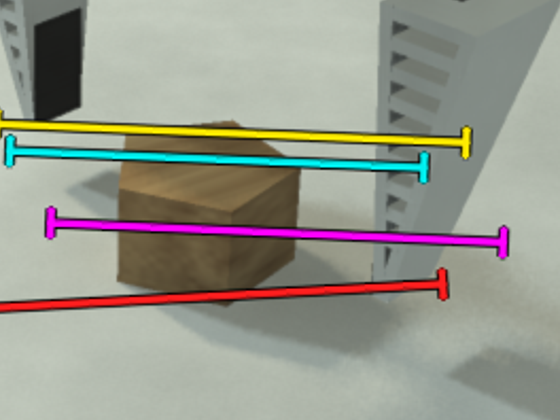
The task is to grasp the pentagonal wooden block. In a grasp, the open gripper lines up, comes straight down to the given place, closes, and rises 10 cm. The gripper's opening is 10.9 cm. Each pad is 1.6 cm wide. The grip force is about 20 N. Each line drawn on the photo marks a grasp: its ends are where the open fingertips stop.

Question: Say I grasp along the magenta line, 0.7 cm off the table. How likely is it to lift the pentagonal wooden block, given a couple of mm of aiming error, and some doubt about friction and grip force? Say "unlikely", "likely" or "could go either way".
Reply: likely
